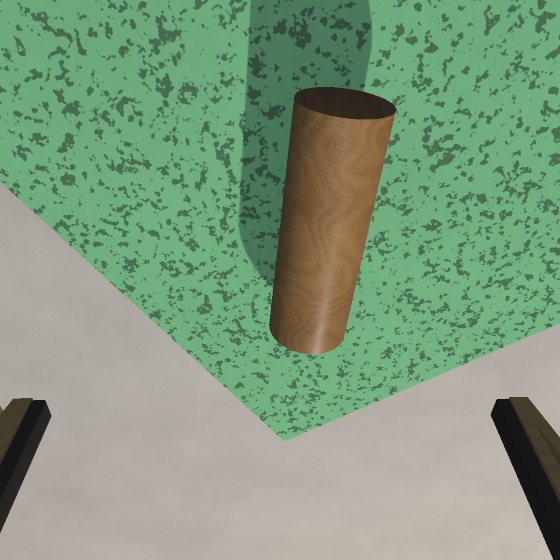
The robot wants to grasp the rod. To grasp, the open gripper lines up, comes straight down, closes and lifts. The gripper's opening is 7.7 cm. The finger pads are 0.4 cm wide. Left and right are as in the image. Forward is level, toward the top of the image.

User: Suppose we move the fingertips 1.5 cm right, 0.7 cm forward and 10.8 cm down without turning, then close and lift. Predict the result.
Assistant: It's held firmly, and lifts cleanly.

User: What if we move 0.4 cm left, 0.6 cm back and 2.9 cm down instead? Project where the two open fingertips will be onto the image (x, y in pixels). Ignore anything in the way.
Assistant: (85, 323) and (423, 323)

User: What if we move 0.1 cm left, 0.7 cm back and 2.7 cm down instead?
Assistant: (97, 332) and (439, 331)
